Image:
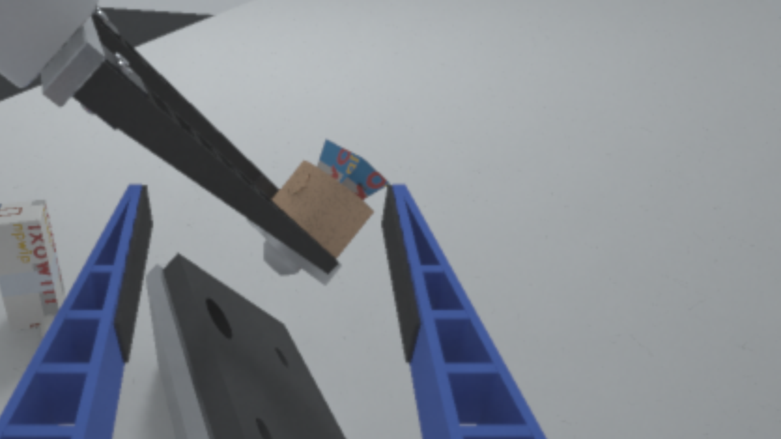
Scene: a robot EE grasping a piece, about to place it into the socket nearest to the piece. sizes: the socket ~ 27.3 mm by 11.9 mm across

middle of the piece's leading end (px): (272, 267)
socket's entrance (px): (218, 317)
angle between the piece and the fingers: 88 deg
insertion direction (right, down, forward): [-0.67, 0.73, 0.14]
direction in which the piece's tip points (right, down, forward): [-0.62, 0.78, 0.02]
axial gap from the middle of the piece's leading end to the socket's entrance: 30 mm
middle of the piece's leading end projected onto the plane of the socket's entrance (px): (220, 322)

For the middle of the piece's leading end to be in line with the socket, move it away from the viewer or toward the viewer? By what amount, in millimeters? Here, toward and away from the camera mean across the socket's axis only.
Unclear from this view: somewhere between 1 mm toward and 10 mm away. A closer look or another angle would help.

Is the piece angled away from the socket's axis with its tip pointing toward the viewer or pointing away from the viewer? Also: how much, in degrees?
toward, 7 deg

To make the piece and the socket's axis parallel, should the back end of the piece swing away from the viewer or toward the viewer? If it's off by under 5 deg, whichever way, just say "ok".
toward

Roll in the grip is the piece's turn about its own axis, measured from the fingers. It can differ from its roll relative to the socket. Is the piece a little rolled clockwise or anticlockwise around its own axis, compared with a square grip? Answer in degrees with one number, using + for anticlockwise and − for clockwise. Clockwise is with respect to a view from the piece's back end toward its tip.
0

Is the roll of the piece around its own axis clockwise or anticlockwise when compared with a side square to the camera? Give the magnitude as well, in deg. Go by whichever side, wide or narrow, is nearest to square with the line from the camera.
anticlockwise, 34 deg

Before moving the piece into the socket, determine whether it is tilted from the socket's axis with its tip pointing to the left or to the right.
right

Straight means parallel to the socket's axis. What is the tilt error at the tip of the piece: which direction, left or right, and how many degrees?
Right, 5°
